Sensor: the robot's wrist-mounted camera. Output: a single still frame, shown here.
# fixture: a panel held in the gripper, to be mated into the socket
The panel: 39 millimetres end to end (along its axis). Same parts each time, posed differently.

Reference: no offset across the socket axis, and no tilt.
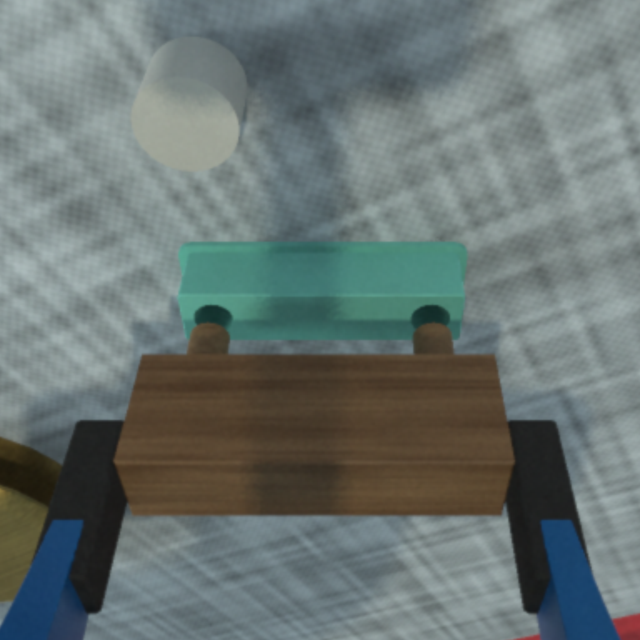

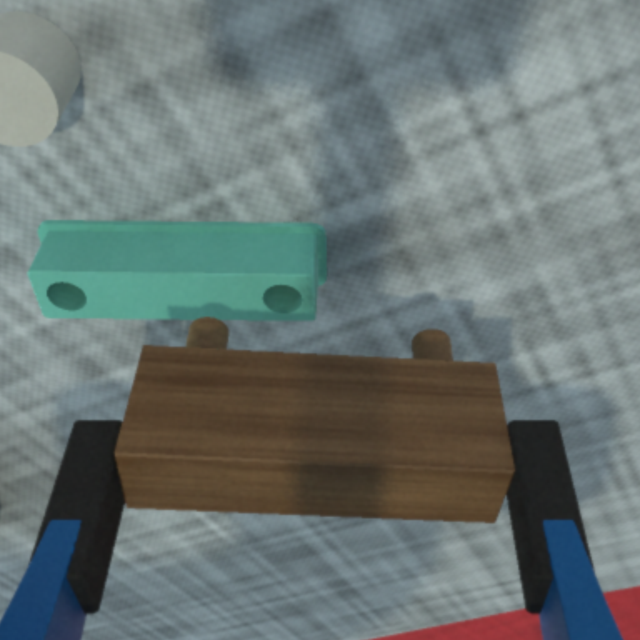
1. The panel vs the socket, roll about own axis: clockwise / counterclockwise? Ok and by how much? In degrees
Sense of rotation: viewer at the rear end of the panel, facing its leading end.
Clockwise, 4 degrees

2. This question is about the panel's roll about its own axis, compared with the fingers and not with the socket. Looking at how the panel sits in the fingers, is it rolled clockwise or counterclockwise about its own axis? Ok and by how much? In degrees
Clockwise, 4 degrees

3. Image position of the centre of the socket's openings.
(174, 297)

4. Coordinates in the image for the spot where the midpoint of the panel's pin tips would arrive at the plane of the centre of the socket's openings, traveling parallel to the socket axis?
(322, 309)

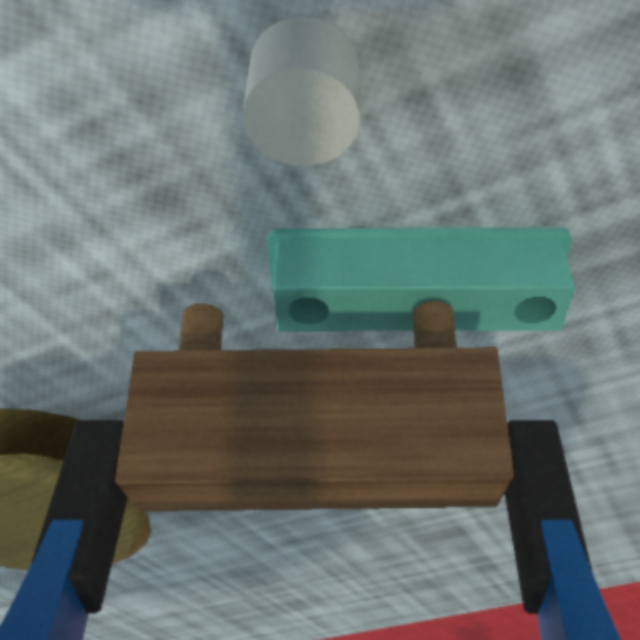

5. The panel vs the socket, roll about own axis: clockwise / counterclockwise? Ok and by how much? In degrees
0 degrees

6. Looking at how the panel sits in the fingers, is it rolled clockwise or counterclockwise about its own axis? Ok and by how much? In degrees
0 degrees

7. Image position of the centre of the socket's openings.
(421, 310)

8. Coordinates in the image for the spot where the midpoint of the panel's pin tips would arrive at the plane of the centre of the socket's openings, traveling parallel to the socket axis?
(318, 307)
